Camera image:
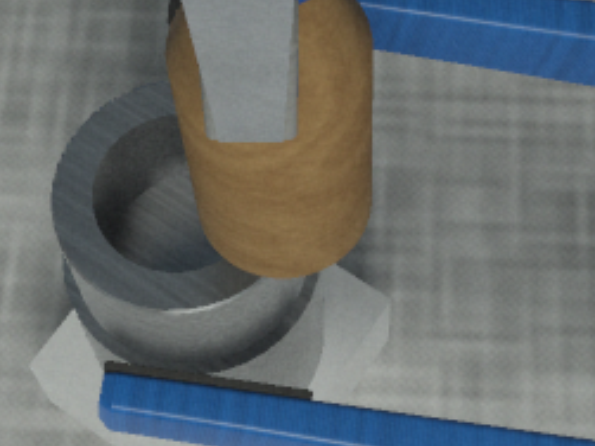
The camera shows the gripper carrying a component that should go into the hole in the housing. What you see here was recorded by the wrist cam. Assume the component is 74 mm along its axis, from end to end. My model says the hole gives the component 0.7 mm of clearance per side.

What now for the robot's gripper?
Tilt the component's top 4° to the near side, pivoting on its lower end. Move the component 14 mm left and 9 mm to the far side. Then guide it straight in.
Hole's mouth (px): (178,191)
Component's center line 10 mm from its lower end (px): (281,164)
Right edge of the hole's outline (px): (263,177)
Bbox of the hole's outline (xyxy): [91, 114, 264, 272]
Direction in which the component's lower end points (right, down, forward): [0.05, 0.49, 0.87]
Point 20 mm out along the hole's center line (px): (163,129)
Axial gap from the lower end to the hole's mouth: 11 mm
